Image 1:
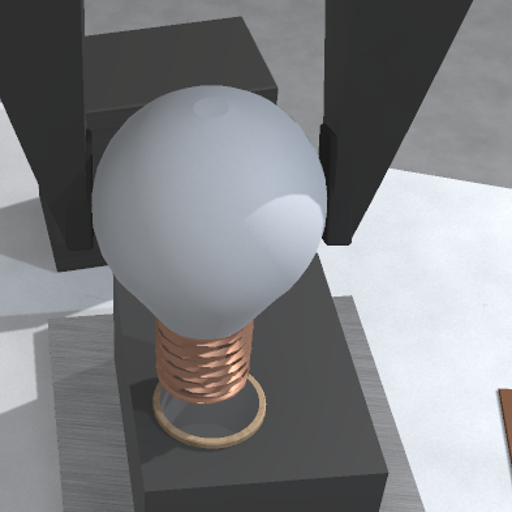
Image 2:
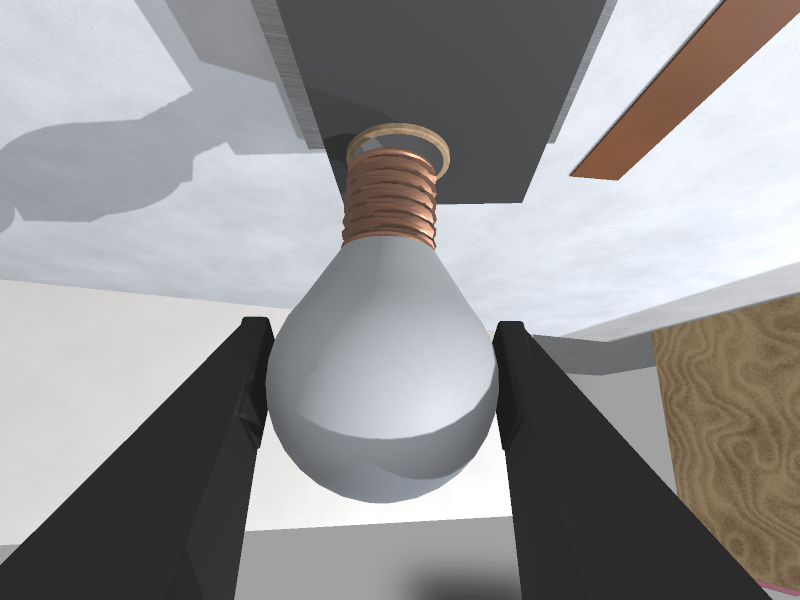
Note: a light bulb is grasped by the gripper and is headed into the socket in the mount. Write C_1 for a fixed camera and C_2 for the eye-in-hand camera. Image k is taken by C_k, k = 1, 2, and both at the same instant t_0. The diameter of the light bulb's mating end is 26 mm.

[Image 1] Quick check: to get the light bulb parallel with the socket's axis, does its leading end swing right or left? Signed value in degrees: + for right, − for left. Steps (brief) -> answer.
Leading end at (202, 371)
50 mm back along its center line: (206, 233)
If it were straight, that would be at (211, 232)
The difference has a component of 4.4 px left
At about 4.12 px/mm, that's 4.4 / 4.12 = 1.1 mm
Its back end leans asin(1.1 / 50) = 1° that way, so its leading end points right
=> -1
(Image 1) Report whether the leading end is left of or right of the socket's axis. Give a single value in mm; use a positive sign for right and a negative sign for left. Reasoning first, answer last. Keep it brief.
Leading end at (202, 371), socket at (209, 400)
Gap along the axis ≈ 6.4 mm
Pushed straight in, it lands at (201, 387)
Its miss has a component of 8.9 px left
Scale that way ≈ 3.63 px/mm
Offset = 8.9 / 3.63 = 2.5 mm
=> -2.5
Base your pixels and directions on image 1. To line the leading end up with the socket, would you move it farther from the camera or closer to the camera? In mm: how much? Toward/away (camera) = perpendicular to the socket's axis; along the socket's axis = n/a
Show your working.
Image 1: leading end at (202, 371), socket at (209, 400)
Image 2: leading end at (391, 173), socket at (398, 163)
Let g be the gap along the axis, d the offset away from image 1's camera, and s the offset to the right in image 1
s ≈ -2.4 mm
In image 1 it looks 7.6 mm out along the axis: 0.66 g + 0.75 d = 7.6
In image 2 it looks 2.6 mm out along the axis: 0.82 g - 0.56 d + 0.08 s = 2.6
Solving: g = 6.4 mm, d = 4.5 mm
=> 4.5 mm closer
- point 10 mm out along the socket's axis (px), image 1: (211, 375)
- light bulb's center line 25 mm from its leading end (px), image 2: (388, 253)
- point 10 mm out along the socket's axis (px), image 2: (397, 193)
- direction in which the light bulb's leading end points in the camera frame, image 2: [0.03, -0.95, 0.30]
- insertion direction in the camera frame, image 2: [0.01, -0.96, 0.30]
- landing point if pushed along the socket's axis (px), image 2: (392, 154)
